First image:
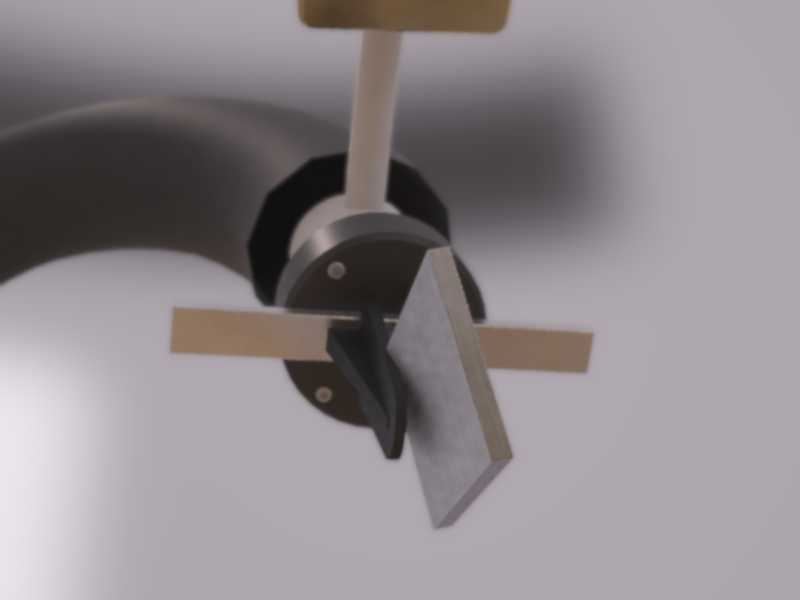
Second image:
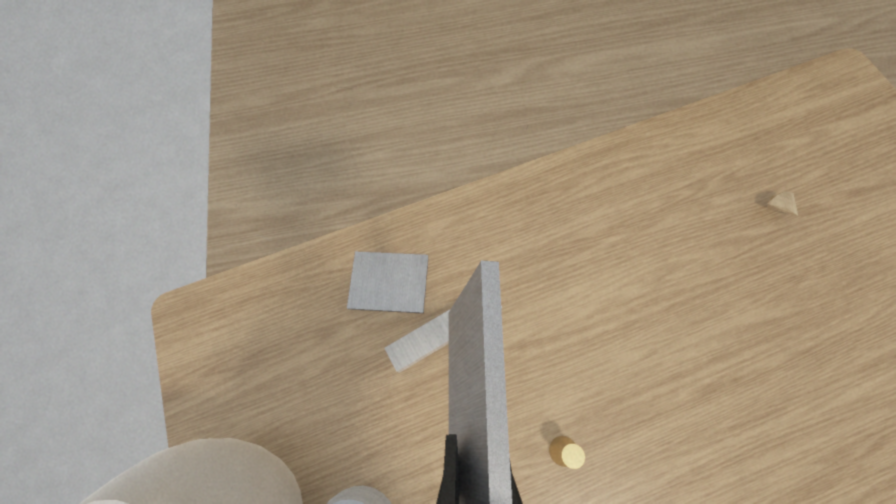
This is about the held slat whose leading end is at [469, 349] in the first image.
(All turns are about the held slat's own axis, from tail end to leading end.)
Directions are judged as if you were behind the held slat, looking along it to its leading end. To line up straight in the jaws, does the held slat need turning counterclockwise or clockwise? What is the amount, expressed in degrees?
Counterclockwise, 14 deg
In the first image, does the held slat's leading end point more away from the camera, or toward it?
Toward
